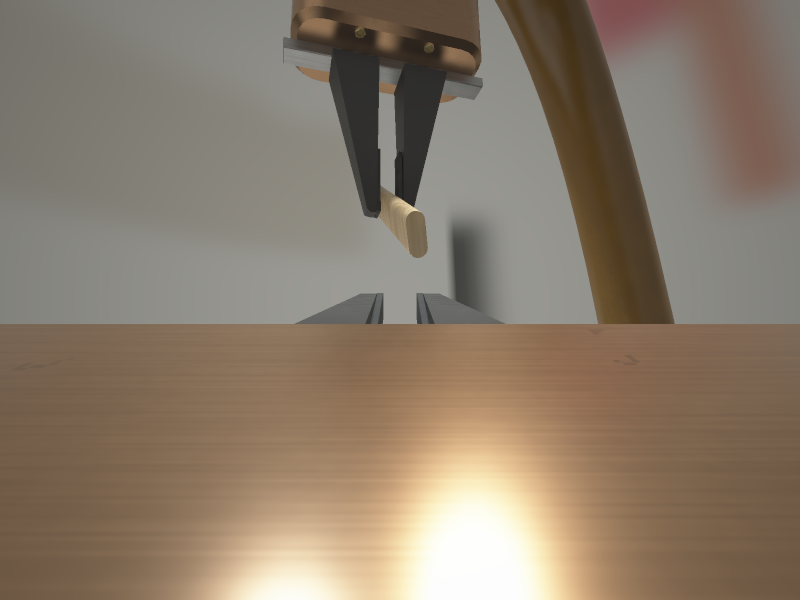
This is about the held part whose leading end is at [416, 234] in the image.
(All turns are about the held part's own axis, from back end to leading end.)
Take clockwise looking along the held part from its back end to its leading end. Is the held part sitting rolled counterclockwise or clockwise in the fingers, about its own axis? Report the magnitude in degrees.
clockwise, 15.1 degrees

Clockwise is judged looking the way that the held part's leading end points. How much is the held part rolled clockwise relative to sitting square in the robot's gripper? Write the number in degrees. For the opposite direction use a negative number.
15.1

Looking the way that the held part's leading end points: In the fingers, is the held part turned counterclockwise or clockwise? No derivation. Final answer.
clockwise

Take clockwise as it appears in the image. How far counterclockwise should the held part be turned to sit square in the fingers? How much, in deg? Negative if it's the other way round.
-15.1
